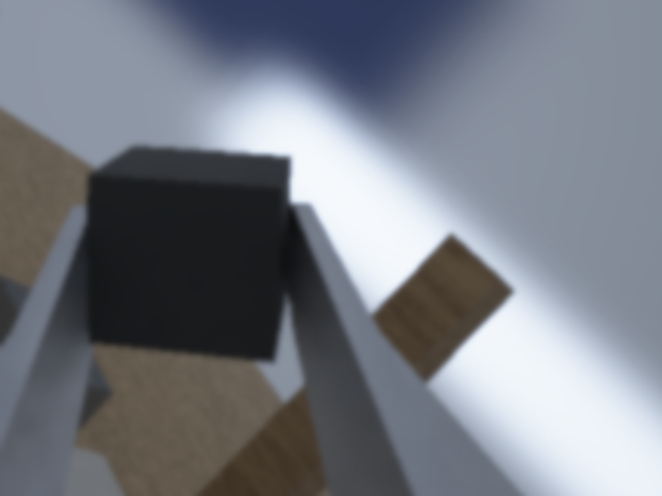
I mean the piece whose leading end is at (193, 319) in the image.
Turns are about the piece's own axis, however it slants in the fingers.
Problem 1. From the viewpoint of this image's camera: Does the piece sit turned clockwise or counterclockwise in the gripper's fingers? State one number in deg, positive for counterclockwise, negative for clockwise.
-10
